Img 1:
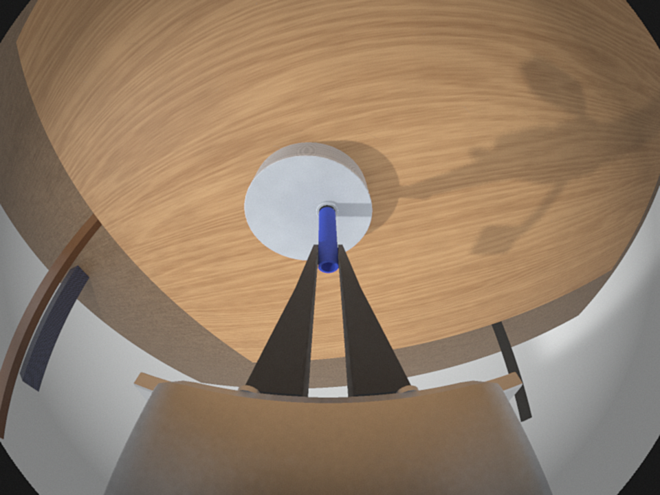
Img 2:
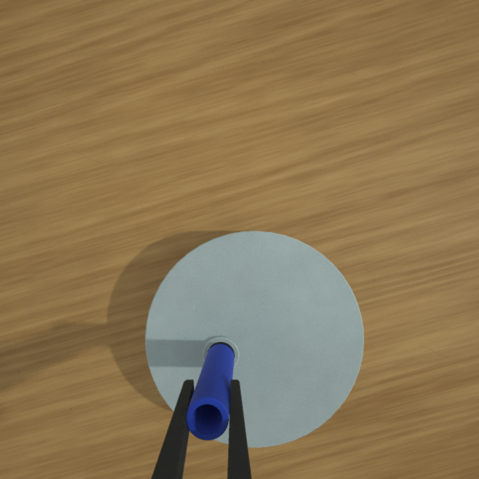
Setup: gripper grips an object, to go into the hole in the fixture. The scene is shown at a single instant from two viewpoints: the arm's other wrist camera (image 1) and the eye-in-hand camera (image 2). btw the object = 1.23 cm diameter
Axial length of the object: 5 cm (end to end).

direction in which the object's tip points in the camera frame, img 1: [-0.02, -0.71, 0.71]
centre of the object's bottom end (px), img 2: [220, 358]
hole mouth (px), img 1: [327, 211]
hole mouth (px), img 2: [220, 355]
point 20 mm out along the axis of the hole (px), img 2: [217, 375]
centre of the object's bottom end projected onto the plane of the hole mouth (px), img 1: [327, 211]
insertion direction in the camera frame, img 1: [-0.01, -0.68, 0.74]
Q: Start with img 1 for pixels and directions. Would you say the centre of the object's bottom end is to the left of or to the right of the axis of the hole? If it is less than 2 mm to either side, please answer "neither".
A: neither
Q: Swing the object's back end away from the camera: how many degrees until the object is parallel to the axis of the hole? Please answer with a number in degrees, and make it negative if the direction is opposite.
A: -2
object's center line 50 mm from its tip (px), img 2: [207, 419]
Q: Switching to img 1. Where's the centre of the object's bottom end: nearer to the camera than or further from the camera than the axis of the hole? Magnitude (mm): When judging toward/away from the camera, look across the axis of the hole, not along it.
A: 0 mm
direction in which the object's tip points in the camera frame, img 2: [0.02, 0.01, 1.00]
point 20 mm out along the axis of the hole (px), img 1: [327, 228]
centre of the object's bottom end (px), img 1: [327, 213]
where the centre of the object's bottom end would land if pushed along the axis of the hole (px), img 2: [220, 355]
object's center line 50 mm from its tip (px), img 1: [328, 267]
